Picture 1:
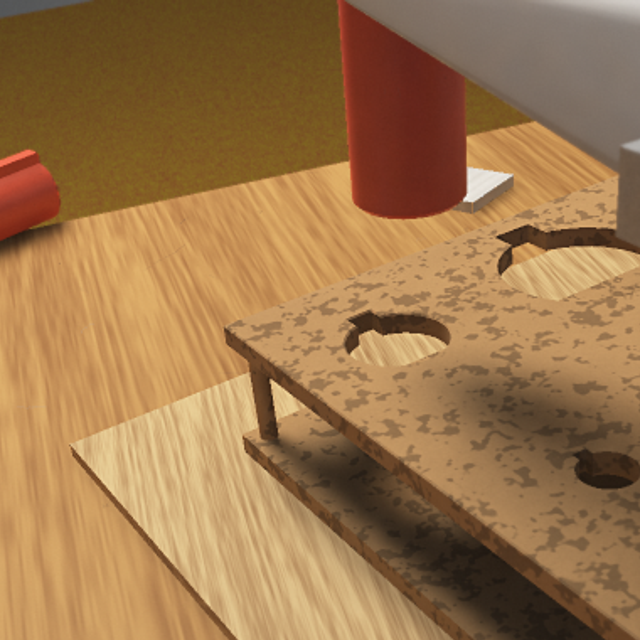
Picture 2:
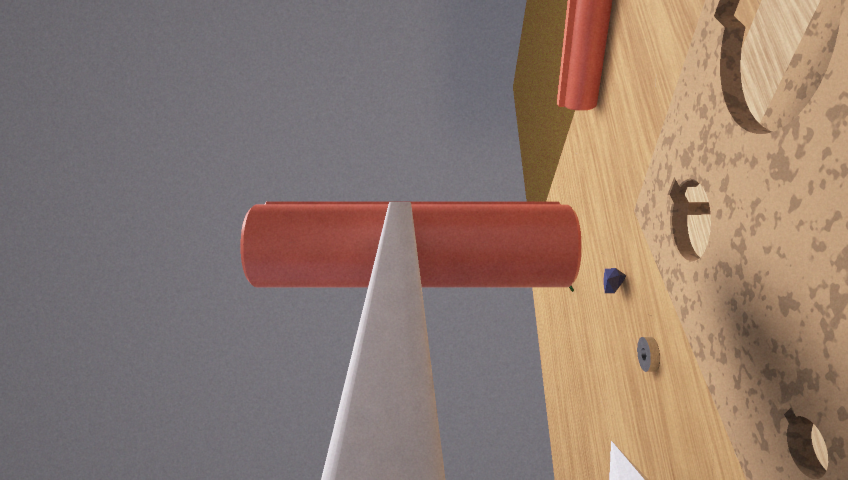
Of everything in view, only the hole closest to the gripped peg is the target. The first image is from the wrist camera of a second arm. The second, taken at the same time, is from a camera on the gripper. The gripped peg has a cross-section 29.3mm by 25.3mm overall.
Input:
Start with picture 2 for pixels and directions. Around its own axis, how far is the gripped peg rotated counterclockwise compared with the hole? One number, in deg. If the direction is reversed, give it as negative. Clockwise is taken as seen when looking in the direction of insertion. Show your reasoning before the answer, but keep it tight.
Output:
Across its tip, its midline runs from (562, 215) to (579, 280)
Matched to the hole, that would run from (562, 216) to (579, 279)
So it's rolled about 1° clockwise
Answer: -1

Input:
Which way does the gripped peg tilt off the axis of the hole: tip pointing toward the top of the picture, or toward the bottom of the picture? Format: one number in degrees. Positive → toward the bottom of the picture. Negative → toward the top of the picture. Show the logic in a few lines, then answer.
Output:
Tip at (570, 245)
50 mm back along its center line: (406, 245)
If it were straight, that would be at (407, 249)
The difference has a component of 3.6 px toward the top of the picture
At about 3.26 px/mm, that's 3.6 / 3.26 = 1.1 mm
Its back end leans asin(1.1 / 50) = 1° that way, so its tip points toward the bottom of the picture
Answer: 1

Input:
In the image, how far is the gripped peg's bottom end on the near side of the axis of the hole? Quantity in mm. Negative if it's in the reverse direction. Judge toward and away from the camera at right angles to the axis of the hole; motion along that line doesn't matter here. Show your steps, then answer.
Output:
Picture 2: tip at (570, 245), hole at (688, 220)
Picture 1: tip at (409, 199), hole at (397, 338)
Let g be the gap along the axis, d the offset away from picture 2's camera, and s the offset downward in picture 2
s ≈ 7.0 mm
In picture 2 it looks 32.4 mm out along the axis: 0.9 g + 0.43 d - 0.01 s = 32.4
In picture 1 it looks 5.4 mm across the axis (right is positive): -0.98 d - 0.22 s = 5.4
Solving: g = 39.5 mm, d = -7.1 mm
Answer: 7.1

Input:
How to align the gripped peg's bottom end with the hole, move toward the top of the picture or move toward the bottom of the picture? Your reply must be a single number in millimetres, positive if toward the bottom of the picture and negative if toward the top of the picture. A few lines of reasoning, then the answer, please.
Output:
Tip at (570, 245), hole at (688, 220)
Gap along the axis ≈ 39.3 mm
Pushed straight in, it lands at (700, 243)
Its miss has a component of 22.5 px toward the bottom of the picture
Scale that way ≈ 3.22 px/mm
Offset = 22.5 / 3.22 = 7.0 mm
Answer: -7.0

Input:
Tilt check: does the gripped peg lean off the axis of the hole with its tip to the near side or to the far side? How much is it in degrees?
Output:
Far side, 1 degree

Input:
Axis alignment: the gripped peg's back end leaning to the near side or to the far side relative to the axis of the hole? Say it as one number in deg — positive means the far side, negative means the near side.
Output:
-1
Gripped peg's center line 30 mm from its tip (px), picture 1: (403, 63)
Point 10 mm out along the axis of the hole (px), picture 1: (394, 302)
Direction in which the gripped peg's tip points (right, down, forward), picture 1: [0.10, 0.85, 0.51]
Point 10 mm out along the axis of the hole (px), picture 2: (657, 221)
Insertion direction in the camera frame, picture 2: [1.00, -0.02, -0.02]
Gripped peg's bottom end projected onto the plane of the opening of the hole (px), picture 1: (421, 353)
